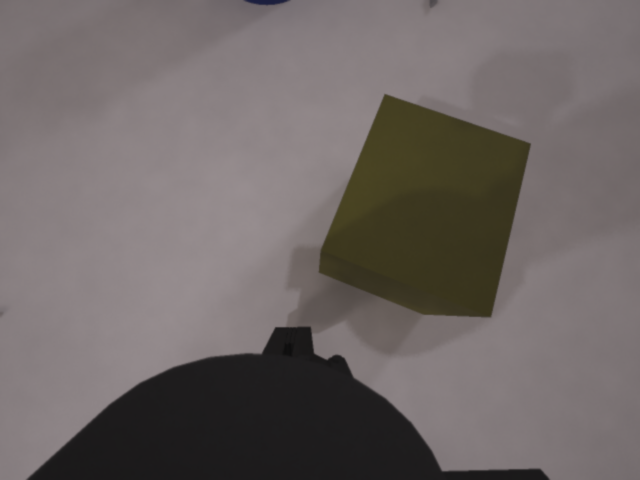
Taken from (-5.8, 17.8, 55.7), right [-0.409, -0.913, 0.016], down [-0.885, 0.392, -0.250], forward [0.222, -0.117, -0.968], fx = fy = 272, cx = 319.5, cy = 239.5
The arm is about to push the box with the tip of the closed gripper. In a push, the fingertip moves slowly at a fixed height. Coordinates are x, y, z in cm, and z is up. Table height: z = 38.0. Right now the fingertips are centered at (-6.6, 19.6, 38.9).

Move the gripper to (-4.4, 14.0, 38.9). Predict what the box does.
It slides along with almost no turn.
